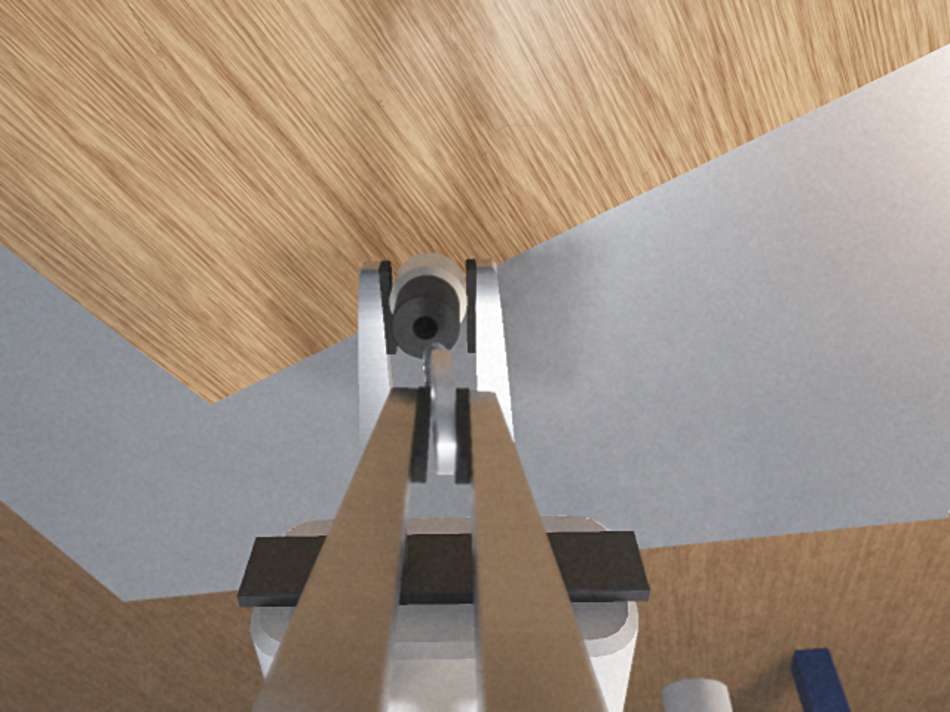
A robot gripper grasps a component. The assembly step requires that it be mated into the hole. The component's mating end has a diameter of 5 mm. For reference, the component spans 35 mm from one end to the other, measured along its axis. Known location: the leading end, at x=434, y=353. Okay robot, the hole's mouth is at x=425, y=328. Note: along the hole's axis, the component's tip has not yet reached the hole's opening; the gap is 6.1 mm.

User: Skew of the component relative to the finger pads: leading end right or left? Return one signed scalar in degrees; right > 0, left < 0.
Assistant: -4
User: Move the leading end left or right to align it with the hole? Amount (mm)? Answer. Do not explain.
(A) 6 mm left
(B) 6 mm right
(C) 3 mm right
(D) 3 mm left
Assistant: D
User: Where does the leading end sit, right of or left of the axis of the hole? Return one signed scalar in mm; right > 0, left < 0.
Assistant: 3
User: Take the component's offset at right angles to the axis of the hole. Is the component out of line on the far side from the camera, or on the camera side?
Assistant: On the far side from the camera, 3 mm.
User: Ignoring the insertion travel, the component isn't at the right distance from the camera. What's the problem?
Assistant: It's too far from the camera.
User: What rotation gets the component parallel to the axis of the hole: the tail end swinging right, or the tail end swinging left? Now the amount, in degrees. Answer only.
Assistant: 5 deg left
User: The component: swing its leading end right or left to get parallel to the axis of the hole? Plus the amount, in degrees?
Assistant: 5 deg right
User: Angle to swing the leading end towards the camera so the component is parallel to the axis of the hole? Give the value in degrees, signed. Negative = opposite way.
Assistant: 1
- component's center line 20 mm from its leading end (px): x=440, y=399
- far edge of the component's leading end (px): x=433, y=364
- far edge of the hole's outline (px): x=424, y=339
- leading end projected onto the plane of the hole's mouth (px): x=435, y=341
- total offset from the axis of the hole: 4 mm
